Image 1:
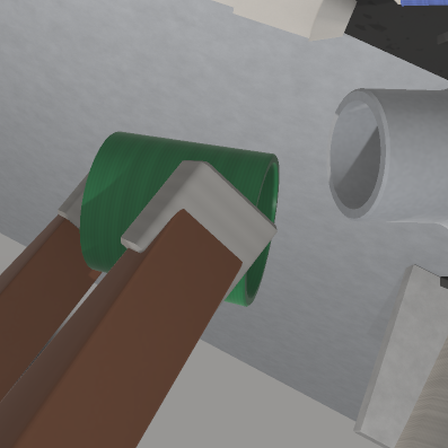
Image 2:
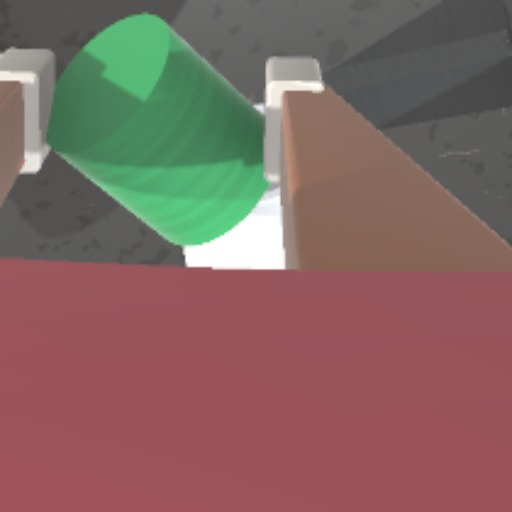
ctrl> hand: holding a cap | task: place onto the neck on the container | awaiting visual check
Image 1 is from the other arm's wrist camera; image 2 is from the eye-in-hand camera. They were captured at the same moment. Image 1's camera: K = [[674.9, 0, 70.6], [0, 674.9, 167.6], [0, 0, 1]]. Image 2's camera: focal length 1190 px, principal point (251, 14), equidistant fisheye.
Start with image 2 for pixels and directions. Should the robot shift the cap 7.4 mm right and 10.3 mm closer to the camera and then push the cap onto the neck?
Not yet. That move goes the wrong way. Tilt the cap's back end 23° right and 16° closer to the camera, pivoting on its leading end. Move the cap 7.4 mm right and 10.3 mm farther from the camera. Then push it straight on.
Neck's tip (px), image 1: (353, 154)
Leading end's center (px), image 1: (263, 230)
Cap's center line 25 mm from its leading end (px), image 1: (114, 201)
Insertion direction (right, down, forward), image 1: [1.00, 0.02, 0.05]
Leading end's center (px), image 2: (216, 178)
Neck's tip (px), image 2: (256, 152)
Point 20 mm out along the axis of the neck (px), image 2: (234, 82)
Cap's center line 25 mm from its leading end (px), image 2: (108, 85)
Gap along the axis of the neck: 12.0 mm
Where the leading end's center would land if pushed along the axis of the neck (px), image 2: (231, 217)
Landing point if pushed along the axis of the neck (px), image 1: (339, 231)

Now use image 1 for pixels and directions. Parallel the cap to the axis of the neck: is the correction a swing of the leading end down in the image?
No

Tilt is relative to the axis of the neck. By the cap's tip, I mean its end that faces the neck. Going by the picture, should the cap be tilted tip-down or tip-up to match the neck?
tip-up

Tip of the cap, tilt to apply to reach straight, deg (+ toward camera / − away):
-27°

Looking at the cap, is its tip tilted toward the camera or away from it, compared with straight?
toward
